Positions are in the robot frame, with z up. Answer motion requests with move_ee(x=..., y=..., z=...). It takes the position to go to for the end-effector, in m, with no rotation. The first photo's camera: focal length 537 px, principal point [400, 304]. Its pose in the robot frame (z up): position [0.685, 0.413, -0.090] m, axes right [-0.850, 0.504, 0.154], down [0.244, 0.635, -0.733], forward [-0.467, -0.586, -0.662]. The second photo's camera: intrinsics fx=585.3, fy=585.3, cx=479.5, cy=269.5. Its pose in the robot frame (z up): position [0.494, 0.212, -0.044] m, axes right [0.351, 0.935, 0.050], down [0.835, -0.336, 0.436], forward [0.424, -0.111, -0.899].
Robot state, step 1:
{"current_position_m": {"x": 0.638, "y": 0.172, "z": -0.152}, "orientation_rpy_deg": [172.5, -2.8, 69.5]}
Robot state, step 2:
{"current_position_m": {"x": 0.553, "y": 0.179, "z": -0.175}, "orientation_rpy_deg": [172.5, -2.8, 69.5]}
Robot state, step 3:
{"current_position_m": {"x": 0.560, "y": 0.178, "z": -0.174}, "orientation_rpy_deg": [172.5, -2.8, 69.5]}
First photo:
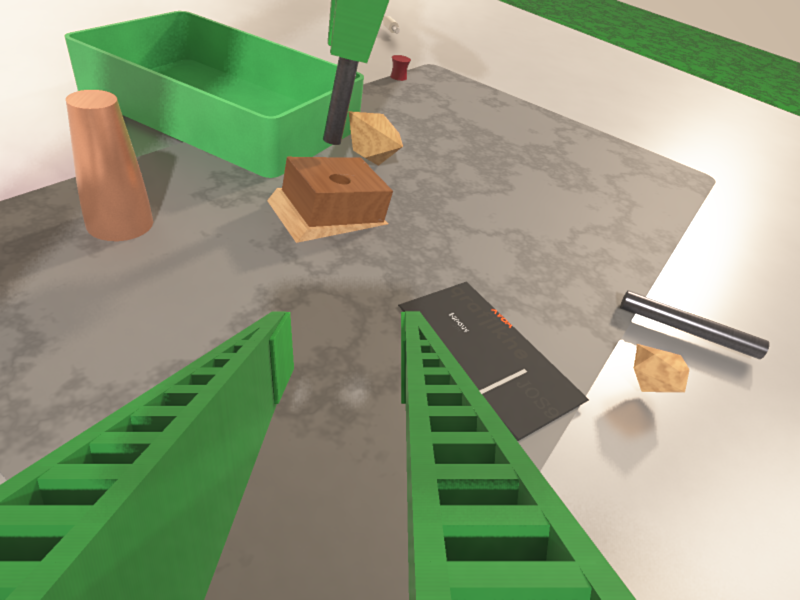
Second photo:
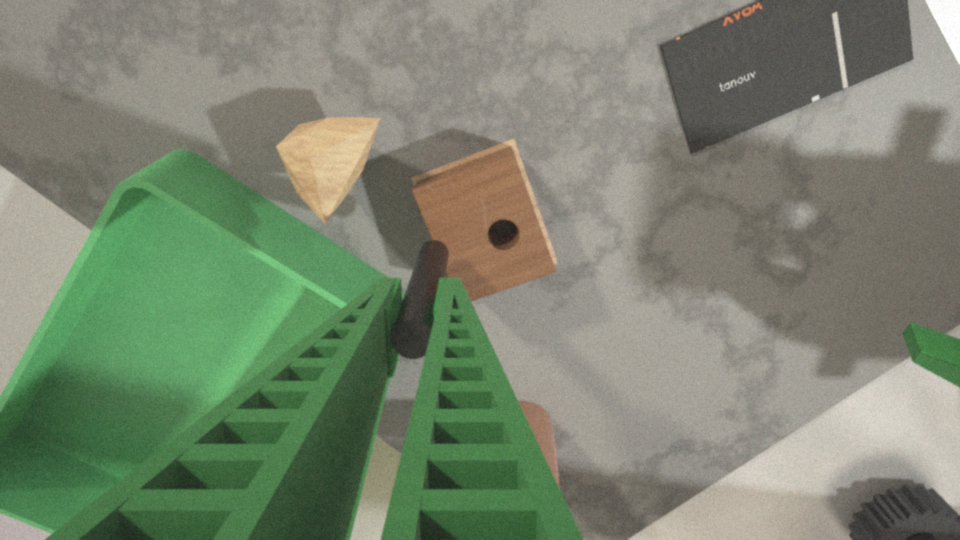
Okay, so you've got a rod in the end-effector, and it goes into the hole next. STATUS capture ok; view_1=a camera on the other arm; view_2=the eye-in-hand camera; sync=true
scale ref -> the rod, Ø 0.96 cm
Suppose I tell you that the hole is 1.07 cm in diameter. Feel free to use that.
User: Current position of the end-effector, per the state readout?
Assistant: {"x": 0.560, "y": 0.178, "z": -0.174}

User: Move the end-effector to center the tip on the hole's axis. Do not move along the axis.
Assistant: move_ee(x=0.564, y=0.201, z=-0.173)
